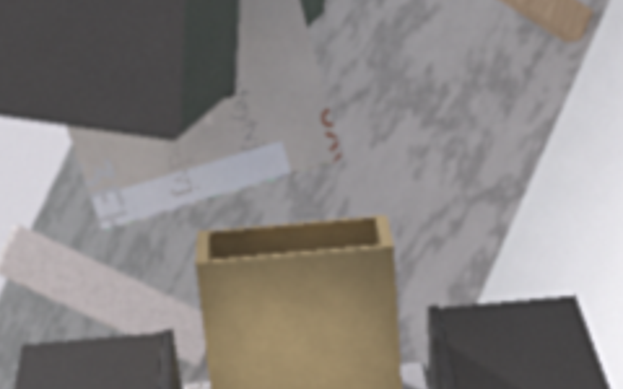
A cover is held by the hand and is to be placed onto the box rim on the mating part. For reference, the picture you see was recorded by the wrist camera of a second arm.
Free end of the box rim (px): x=293, y=238
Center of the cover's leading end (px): x=218, y=175
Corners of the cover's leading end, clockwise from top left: x=102, y=190, x=324, y=123, x=343, y=160, x=103, y=232
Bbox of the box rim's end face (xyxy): [195, 214, 394, 263]
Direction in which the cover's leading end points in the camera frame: [0.25, 0.87, 0.42]
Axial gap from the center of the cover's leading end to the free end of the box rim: 5.3 mm
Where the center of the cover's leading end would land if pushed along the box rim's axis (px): x=225, y=234
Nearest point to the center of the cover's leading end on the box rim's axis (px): x=288, y=178
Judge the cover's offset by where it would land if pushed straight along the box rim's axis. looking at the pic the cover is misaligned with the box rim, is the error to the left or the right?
to the left
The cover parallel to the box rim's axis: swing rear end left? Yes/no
No
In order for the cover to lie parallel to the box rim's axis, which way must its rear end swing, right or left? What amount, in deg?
10.6° right
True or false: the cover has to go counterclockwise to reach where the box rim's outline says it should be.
False.
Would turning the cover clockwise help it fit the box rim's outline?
Yes.
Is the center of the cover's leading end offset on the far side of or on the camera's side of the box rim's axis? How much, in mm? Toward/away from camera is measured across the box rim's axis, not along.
2.2 mm to the far side
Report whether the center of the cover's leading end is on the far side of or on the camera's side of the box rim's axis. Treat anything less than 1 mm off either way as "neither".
Far side
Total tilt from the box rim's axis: 10.6°
